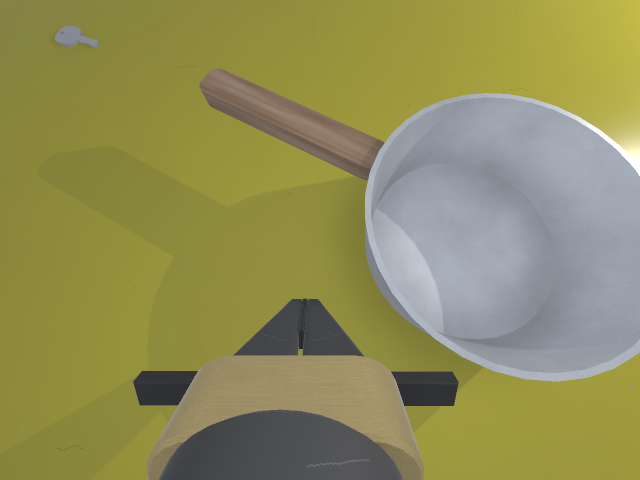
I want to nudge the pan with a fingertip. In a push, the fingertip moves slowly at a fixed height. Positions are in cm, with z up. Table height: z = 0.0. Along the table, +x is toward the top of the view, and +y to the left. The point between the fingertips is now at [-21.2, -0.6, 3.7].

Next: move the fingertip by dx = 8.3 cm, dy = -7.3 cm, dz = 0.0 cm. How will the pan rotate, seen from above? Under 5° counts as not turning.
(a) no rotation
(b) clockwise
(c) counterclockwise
b

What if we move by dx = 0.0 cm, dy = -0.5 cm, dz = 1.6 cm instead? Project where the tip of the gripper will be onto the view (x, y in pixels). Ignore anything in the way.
[312, 305]

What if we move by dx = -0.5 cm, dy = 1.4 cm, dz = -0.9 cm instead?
[284, 314]
